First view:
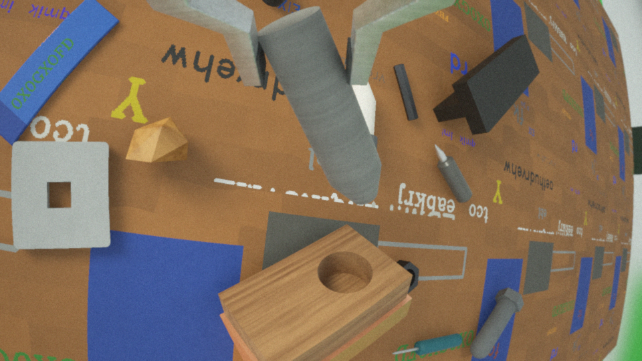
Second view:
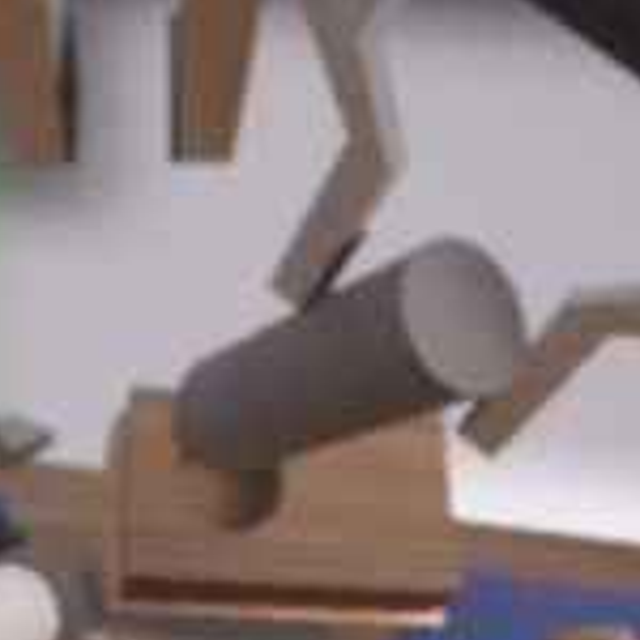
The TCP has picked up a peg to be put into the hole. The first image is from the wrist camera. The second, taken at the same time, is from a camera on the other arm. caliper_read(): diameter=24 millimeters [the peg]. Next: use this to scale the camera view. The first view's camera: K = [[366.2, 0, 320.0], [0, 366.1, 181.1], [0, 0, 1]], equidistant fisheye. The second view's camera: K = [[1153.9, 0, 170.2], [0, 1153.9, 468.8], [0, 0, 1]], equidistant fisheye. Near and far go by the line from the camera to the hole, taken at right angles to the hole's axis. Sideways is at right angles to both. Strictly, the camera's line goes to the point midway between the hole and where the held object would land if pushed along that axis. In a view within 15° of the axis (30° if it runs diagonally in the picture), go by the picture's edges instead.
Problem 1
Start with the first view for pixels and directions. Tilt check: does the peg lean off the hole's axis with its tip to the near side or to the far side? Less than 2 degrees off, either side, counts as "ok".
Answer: far side
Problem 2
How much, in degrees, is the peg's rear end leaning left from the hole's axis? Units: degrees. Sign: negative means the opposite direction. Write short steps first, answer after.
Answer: Tip at (364, 195)
50 mm back along its center line: (323, 100)
If it were straight, that would be at (373, 90)
The difference has a component of 48.7 px left
At about 2.65 px/mm, that's 48.7 / 2.65 = 18.4 mm
Its rear end leans asin(18.4 / 50) = 22° that way, so its tip points right
Answer: 22
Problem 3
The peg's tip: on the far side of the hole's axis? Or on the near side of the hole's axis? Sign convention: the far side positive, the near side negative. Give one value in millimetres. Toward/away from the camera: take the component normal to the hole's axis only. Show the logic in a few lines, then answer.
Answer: The first view: tip at (364, 195), hole at (345, 271)
The second view: tip at (195, 427), hole at (229, 479)
Let g be the gap along the axis, d the offset away from the first view's camera, and s the offset to the right in the first view
s ≈ 6.1 mm
In the first view it looks 34.5 mm out along the axis: 0.65 g + 0.76 d - 0.02 s = 34.5
In the second view it looks 6.3 mm out along the axis: 0.45 g - 0.84 d + 0.32 s = 6.3
Solving: g = 36.5 mm, d = 14.4 mm
Answer: 14.4
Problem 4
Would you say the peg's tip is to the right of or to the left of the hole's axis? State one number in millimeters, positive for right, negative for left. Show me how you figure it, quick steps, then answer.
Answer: Tip at (364, 195), hole at (345, 271)
Gap along the axis ≈ 36.5 mm
Pushed straight in, it lands at (359, 251)
Its miss has a component of 12.2 px right
Scale that way ≈ 2.0 px/mm
Offset = 12.2 / 2.0 = 6.1 mm
Answer: 6.1
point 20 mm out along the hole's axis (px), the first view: (347, 242)
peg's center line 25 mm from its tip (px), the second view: (259, 401)
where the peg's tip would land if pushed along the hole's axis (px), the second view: (168, 497)
